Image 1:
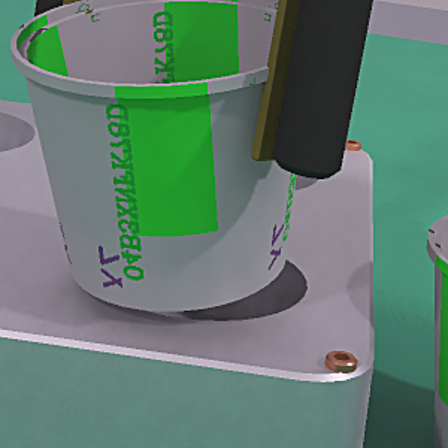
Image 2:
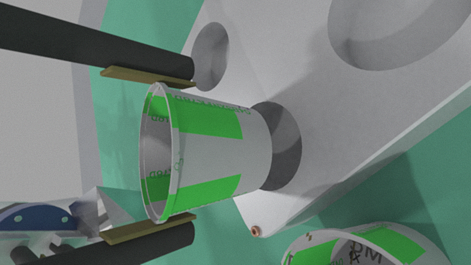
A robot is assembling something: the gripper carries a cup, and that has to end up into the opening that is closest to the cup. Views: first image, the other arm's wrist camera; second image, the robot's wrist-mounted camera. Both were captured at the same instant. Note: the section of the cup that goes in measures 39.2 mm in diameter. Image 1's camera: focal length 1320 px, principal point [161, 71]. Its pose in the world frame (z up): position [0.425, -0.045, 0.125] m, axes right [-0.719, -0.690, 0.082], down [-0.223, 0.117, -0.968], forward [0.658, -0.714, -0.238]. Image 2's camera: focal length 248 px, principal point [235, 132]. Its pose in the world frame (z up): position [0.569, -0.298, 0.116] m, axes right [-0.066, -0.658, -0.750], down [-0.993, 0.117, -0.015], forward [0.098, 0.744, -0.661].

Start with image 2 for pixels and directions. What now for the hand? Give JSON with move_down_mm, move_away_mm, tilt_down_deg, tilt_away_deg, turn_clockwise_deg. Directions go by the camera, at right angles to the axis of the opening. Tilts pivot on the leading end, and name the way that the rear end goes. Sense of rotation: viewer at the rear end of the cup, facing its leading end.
{"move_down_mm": -1.4, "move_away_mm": -6.9, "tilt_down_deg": 1, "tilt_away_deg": -10, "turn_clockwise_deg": 0}
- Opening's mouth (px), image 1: [196, 273]
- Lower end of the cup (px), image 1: [177, 255]
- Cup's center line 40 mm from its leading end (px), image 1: [166, 46]
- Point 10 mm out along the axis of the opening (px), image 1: [201, 222]
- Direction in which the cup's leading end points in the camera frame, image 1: [0.05, 0.94, 0.34]
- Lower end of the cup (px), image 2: [245, 149]
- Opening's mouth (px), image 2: [263, 145]
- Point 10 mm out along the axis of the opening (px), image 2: [248, 146]
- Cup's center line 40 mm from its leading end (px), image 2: [159, 151]
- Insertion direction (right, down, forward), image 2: [0.75, 0.01, 0.66]
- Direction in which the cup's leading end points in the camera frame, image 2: [0.85, 0.02, 0.52]
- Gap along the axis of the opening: 5.5 mm
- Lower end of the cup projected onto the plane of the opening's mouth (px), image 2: [253, 149]
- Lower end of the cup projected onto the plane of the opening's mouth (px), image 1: [175, 283]
